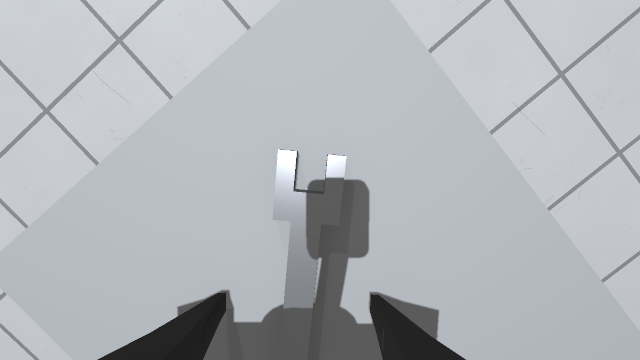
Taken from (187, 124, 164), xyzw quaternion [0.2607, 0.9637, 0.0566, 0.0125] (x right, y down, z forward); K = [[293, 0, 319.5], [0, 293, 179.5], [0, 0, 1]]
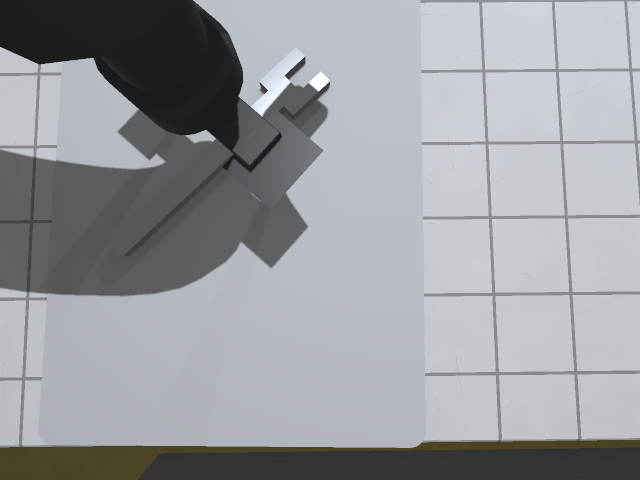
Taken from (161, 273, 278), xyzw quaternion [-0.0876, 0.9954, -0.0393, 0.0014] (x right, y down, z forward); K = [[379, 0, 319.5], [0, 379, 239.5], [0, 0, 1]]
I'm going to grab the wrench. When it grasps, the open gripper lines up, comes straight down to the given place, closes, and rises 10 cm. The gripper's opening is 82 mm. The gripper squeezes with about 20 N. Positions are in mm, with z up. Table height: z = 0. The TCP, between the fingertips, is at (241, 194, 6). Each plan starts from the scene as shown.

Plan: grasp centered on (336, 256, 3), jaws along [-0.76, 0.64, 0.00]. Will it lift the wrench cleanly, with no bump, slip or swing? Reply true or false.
false

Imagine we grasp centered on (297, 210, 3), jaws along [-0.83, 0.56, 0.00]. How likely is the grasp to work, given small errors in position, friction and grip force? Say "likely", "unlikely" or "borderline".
unlikely

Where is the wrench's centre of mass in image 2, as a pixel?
(226, 148)
